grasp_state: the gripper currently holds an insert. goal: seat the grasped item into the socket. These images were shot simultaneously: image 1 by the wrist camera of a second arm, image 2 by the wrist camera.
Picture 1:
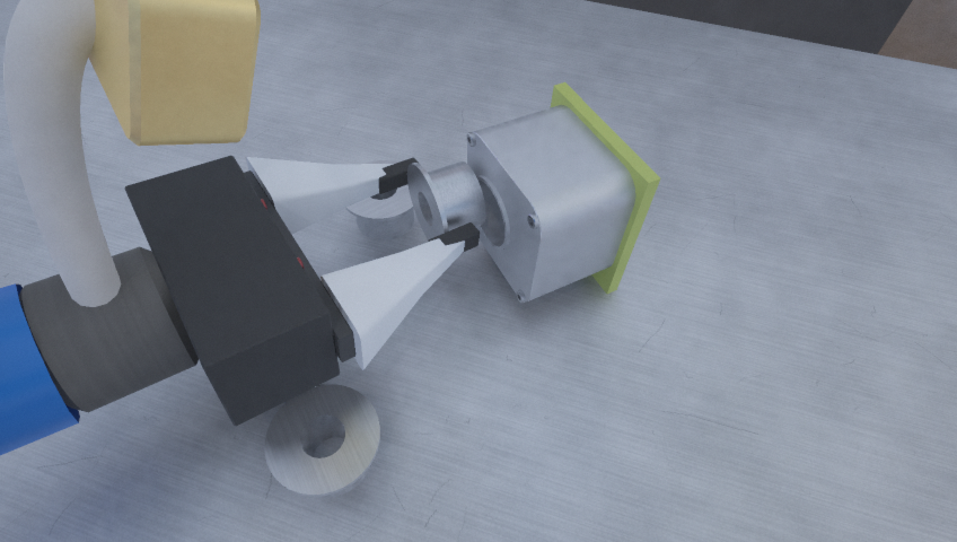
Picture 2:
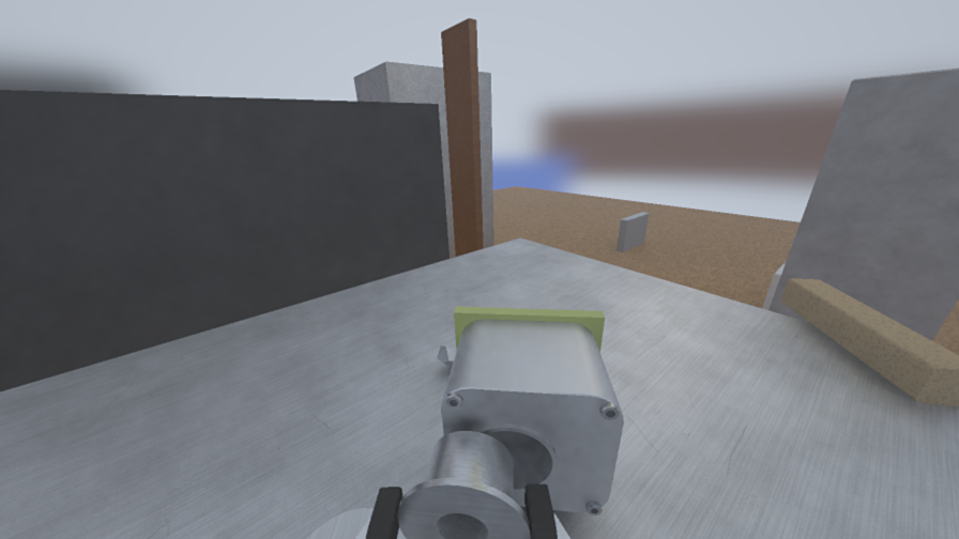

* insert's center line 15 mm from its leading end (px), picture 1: x=440, y=203
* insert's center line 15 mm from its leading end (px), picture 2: x=465, y=504
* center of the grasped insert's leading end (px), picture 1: x=470, y=193
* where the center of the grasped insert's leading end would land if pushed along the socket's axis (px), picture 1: x=473, y=192
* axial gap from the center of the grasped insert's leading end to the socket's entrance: 1.7 mm
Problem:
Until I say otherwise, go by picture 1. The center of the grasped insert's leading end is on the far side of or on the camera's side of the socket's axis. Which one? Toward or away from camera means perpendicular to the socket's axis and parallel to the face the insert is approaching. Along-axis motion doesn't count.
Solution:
far side
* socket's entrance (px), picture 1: x=488, y=213
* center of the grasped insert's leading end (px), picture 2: x=472, y=460
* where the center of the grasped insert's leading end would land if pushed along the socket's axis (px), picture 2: x=472, y=456
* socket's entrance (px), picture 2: x=509, y=461
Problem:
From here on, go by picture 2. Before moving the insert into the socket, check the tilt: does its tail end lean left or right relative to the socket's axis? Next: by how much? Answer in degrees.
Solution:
0°
